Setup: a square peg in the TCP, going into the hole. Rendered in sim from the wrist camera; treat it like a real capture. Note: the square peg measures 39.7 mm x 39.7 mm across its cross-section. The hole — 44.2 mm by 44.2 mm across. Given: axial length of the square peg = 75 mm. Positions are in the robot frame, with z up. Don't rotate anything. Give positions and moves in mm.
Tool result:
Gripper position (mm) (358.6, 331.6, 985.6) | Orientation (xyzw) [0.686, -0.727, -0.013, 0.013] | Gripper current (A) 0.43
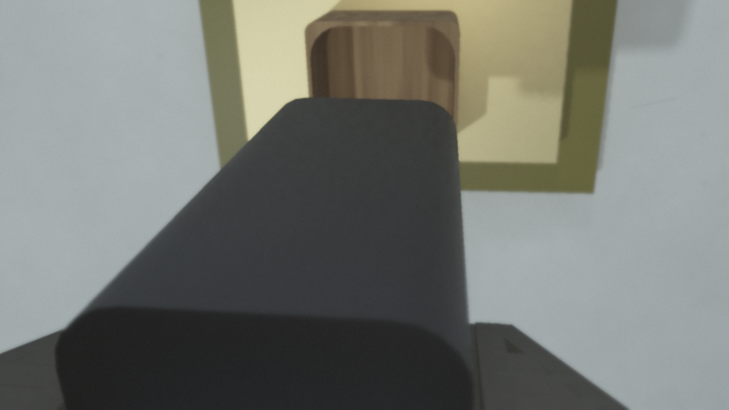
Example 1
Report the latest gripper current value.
0.43 A
